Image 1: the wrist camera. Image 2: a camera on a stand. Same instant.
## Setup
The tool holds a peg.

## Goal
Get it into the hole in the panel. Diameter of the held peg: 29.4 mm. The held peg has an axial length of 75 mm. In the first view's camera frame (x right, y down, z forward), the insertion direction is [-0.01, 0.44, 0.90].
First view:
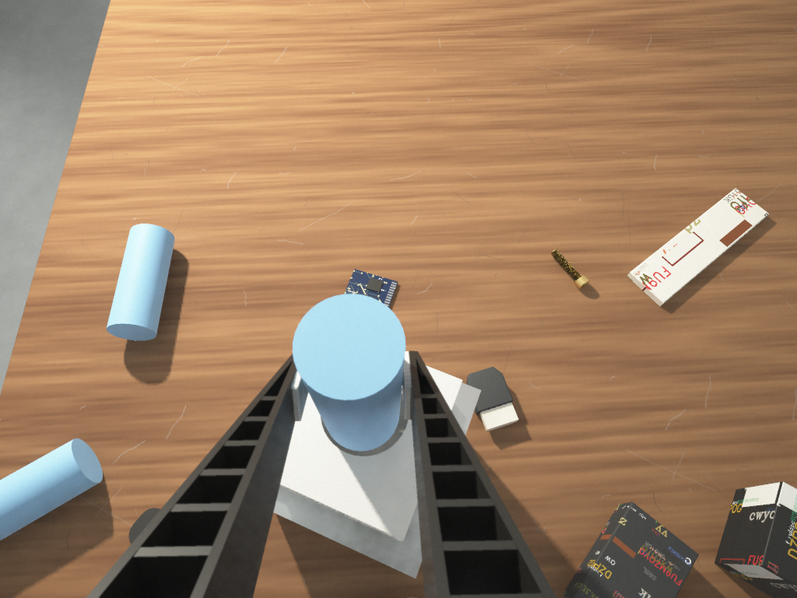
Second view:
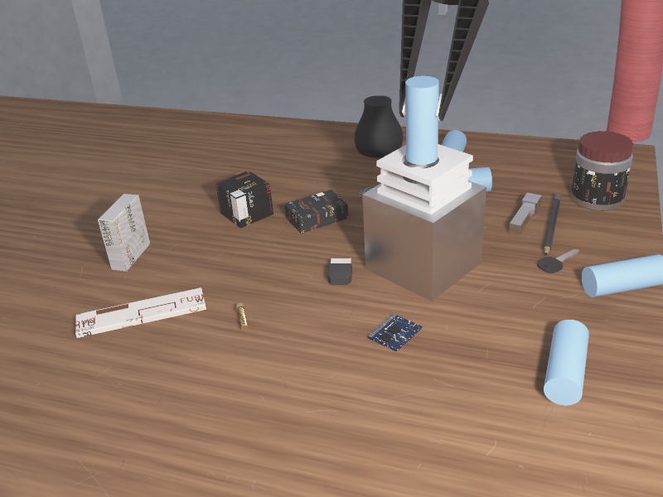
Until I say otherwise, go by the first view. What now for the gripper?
It's lined up and straight, so slide it straight in.
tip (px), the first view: (362, 412)
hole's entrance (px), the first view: (364, 410)
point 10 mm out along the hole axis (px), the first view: (363, 404)
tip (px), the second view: (421, 157)
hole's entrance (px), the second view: (420, 160)
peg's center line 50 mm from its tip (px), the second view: (422, 107)
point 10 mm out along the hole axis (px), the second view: (420, 150)
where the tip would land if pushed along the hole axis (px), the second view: (421, 159)
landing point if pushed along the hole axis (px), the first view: (362, 413)
